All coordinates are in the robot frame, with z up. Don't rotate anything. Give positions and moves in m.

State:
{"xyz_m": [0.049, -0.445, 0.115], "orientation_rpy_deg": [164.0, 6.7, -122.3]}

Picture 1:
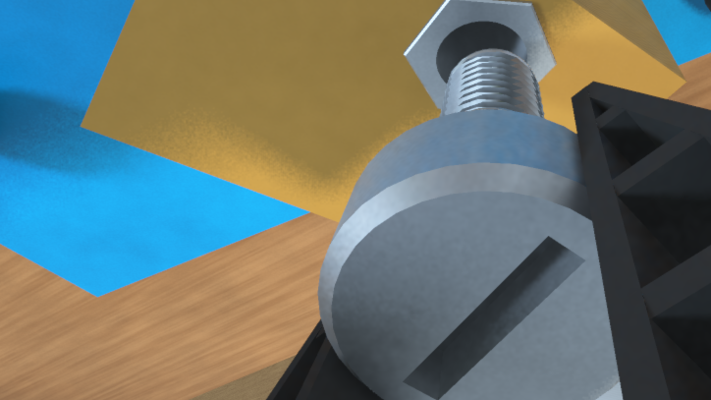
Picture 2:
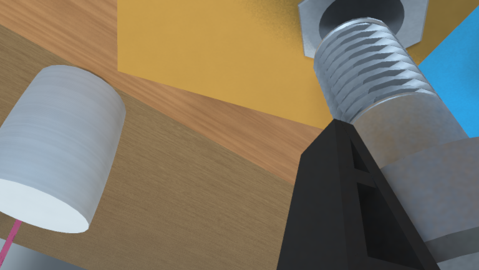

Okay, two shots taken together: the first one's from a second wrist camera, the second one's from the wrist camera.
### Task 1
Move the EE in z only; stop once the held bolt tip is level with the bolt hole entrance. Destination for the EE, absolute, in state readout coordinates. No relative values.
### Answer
[0.049, -0.445, 0.107]
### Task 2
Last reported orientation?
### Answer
[164.0, 6.7, -122.3]
